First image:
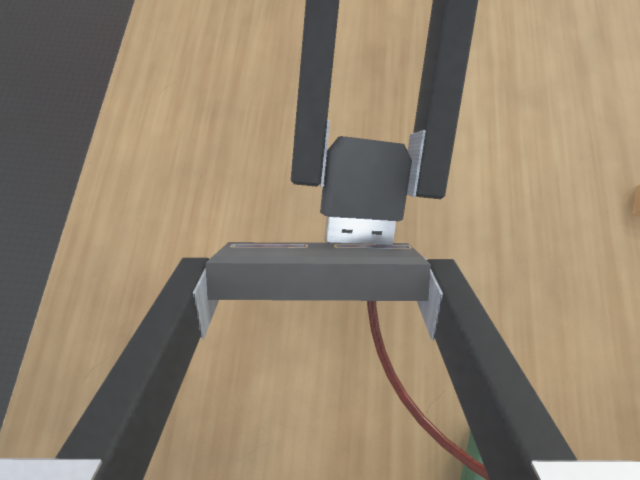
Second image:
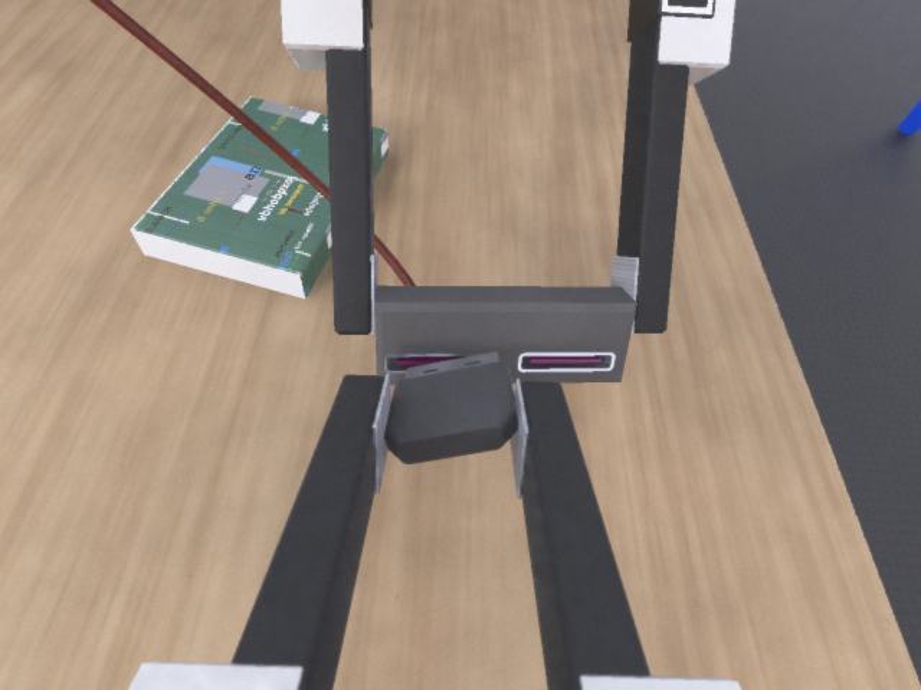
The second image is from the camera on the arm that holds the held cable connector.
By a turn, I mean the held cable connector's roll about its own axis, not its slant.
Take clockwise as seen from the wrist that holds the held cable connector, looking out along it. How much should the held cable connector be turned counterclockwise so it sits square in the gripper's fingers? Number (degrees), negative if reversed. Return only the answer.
-14

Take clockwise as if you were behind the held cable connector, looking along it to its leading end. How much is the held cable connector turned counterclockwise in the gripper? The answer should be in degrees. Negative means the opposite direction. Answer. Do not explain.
14

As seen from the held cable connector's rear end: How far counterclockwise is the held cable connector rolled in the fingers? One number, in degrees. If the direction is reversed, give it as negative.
14

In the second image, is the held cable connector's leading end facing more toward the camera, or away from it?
Away

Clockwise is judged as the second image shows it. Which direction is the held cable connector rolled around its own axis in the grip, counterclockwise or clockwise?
Counterclockwise
